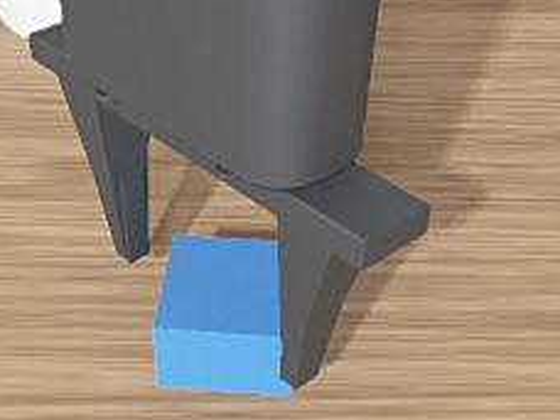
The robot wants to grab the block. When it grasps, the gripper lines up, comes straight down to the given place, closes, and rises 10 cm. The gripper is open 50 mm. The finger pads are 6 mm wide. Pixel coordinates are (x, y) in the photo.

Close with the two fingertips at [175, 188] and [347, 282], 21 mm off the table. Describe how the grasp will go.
The fingers miss it, and close on air.
